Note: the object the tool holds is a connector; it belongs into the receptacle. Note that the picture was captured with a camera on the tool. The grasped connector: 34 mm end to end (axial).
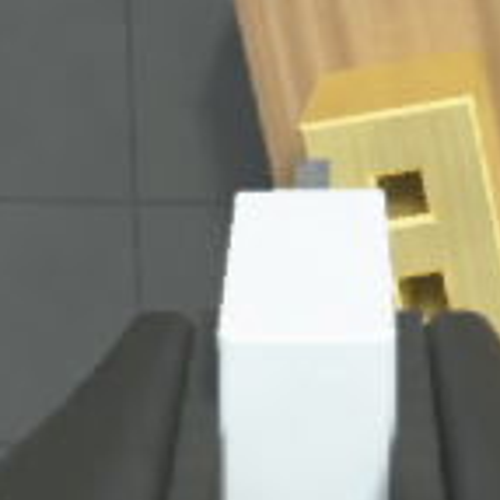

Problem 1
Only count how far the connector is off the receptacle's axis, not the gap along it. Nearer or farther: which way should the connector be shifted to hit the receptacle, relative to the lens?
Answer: Farther
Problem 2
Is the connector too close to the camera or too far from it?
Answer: Too close
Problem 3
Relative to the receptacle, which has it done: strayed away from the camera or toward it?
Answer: toward
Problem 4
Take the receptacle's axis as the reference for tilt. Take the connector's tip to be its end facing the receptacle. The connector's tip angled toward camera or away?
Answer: toward
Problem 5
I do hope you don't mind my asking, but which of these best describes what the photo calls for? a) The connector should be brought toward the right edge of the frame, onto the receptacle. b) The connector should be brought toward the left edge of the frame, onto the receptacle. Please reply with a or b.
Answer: a
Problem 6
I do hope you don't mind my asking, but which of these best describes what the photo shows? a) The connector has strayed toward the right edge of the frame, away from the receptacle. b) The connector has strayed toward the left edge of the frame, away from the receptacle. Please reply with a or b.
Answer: b
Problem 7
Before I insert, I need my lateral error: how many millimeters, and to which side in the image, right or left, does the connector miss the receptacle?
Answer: 7 mm, left
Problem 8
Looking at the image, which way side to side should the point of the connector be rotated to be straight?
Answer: Right
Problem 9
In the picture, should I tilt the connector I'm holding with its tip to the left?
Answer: No
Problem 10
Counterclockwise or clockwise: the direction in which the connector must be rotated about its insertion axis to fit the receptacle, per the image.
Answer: counterclockwise
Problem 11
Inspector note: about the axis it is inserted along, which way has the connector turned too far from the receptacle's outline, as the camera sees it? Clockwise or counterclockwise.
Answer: clockwise
